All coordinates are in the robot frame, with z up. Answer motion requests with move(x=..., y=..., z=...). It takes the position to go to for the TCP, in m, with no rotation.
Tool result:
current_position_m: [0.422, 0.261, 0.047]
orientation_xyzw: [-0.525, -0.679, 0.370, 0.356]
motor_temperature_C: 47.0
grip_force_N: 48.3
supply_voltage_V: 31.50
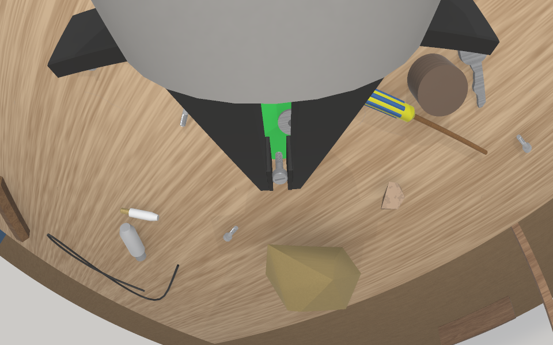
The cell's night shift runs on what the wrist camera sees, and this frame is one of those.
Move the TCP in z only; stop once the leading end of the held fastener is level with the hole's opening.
move(x=0.422, y=0.261, z=0.029)
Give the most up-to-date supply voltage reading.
31.50 V
